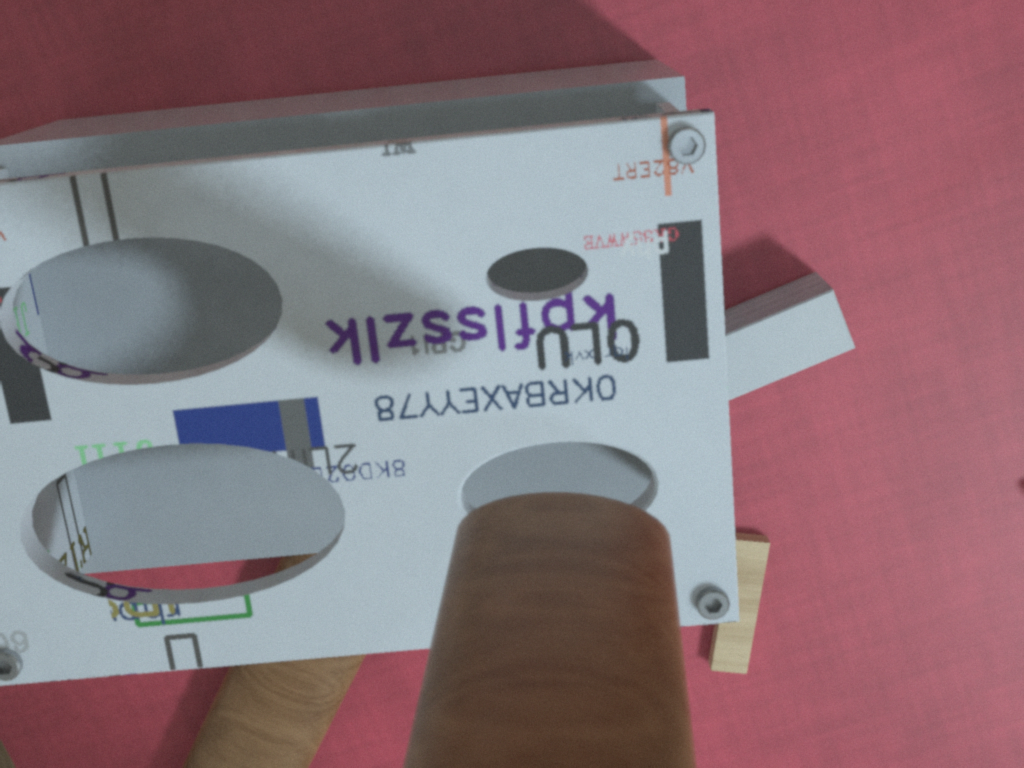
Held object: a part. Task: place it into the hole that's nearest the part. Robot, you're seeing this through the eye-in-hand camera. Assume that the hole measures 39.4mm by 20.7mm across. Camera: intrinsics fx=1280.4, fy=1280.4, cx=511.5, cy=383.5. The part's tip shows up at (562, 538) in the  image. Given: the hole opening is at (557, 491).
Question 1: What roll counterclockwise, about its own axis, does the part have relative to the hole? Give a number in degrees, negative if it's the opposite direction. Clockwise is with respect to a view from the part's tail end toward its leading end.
-6.4
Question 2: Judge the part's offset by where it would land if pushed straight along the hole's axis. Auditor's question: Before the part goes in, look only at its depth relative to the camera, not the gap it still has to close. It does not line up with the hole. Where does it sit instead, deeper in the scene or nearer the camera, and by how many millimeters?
Nearer the camera, 10 mm
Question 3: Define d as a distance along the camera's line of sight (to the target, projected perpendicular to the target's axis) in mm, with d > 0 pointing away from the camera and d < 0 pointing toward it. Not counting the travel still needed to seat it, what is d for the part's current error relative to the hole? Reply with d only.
-10
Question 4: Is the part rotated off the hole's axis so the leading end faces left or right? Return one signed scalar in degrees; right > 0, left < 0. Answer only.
+3.6
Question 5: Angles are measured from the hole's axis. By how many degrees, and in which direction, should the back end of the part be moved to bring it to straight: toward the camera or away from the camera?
2.2°, toward the camera
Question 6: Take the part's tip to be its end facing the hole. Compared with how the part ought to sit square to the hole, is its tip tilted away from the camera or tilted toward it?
Toward it
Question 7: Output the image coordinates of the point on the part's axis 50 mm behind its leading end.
(553, 716)
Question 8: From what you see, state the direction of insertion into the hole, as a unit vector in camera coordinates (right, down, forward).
[0.00, -0.31, 0.95]
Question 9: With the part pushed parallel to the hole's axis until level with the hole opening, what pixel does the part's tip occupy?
(555, 445)
